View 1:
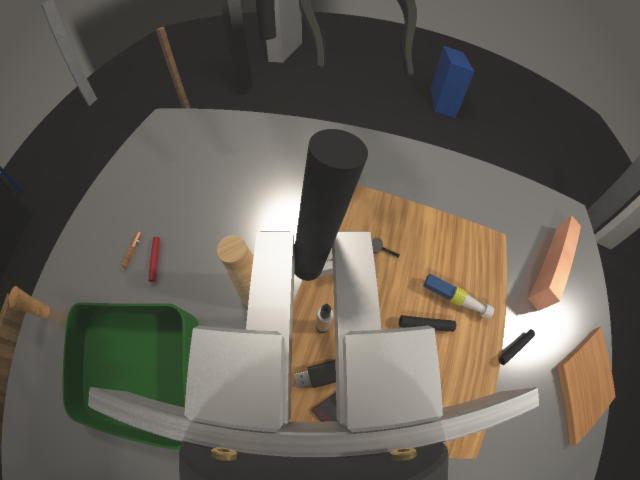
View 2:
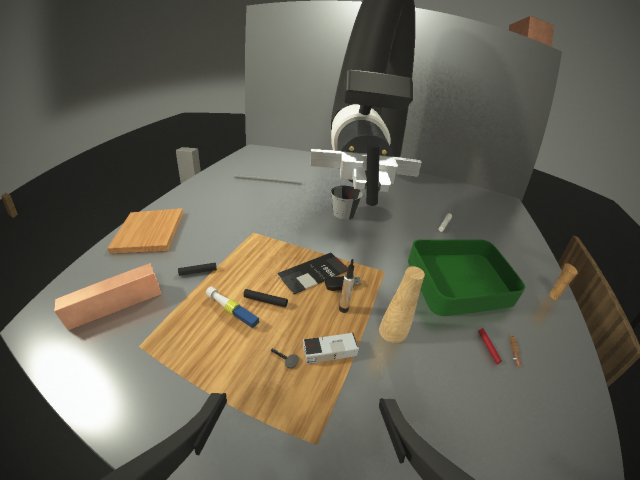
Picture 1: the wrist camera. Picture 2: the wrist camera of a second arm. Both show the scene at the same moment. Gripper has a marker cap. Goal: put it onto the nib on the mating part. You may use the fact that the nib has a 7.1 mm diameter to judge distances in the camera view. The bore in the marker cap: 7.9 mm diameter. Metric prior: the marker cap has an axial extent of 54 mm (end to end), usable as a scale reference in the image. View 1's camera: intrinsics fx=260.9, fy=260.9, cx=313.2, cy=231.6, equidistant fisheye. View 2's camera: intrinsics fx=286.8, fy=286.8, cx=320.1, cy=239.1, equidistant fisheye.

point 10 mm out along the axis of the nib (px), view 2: (353, 251)
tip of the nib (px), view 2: (352, 259)
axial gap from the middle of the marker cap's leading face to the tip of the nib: 64.8 mm

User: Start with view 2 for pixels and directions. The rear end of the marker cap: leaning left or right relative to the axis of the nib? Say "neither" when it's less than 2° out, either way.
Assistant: left

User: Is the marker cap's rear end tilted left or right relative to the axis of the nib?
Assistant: left
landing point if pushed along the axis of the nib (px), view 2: (361, 258)

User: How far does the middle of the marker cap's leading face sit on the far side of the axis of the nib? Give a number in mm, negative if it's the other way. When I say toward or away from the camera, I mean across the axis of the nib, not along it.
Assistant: +3.8

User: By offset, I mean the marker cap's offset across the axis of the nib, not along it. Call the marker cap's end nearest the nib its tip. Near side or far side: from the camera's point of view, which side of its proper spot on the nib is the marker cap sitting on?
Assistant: Far side
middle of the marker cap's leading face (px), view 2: (371, 203)
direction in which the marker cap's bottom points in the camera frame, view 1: [-0.12, 0.50, 0.86]
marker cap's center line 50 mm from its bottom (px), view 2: (373, 150)
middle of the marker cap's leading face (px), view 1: (307, 266)

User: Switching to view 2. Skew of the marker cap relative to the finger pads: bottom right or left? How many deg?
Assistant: right, 7°
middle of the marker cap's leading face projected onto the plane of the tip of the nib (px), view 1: (309, 309)

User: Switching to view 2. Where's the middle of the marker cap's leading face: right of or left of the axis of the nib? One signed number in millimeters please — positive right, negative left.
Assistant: +9.4

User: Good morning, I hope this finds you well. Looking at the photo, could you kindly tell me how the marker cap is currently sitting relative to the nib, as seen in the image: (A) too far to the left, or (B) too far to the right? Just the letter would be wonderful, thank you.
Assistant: B
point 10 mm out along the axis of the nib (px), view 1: (327, 301)
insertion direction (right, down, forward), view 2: [-0.06, 0.81, 0.58]
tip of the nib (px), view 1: (326, 305)
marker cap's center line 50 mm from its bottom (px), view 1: (334, 163)
